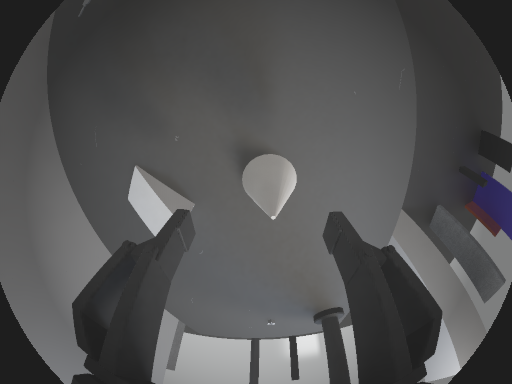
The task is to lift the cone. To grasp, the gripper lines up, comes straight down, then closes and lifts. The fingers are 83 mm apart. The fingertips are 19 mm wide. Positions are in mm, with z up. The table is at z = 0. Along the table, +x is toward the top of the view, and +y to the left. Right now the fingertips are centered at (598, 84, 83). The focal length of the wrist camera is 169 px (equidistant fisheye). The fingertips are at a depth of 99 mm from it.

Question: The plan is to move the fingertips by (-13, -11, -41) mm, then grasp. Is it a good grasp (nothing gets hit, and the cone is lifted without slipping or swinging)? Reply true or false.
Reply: true

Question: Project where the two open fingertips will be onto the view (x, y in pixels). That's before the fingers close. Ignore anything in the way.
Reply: (223, 204) and (319, 205)

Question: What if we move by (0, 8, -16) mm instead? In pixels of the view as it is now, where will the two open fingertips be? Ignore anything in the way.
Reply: (190, 207) and (308, 210)

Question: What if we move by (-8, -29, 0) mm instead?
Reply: (238, 233) and (358, 231)

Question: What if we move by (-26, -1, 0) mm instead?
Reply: (201, 249) and (317, 251)

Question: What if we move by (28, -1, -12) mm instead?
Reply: (192, 174) and (329, 176)
